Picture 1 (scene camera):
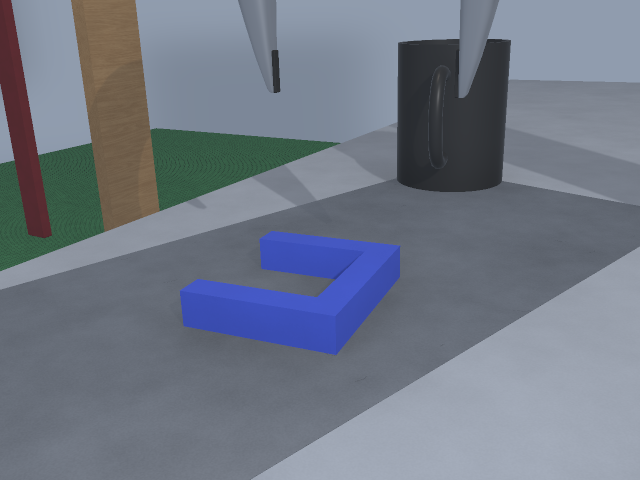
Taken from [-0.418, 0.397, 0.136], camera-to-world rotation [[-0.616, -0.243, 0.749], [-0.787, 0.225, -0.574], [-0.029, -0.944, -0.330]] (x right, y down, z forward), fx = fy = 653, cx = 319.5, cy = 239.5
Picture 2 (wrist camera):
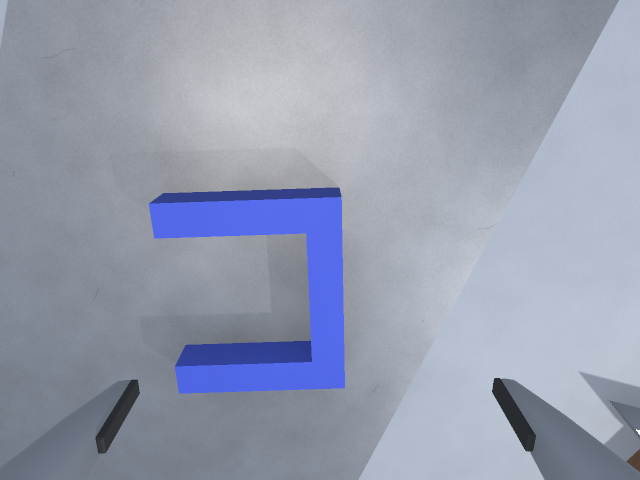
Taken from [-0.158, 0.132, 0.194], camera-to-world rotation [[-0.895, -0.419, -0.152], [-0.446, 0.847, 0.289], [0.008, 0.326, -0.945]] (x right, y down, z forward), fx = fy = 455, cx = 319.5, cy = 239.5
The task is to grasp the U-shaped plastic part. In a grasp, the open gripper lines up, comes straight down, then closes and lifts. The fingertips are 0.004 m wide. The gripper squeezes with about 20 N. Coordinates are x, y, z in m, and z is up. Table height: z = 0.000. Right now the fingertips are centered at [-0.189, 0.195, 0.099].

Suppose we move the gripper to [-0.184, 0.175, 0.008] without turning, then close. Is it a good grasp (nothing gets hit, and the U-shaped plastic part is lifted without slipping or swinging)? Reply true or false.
false

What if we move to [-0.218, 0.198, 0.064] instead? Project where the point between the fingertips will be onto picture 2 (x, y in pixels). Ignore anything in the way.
[389, 358]

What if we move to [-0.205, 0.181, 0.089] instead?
[394, 343]

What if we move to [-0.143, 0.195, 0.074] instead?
[169, 268]

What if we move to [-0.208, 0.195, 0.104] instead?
[387, 427]

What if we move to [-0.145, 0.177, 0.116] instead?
[145, 278]

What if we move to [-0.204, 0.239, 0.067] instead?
[299, 438]

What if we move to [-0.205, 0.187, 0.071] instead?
[374, 326]

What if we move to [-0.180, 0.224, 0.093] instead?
[239, 438]
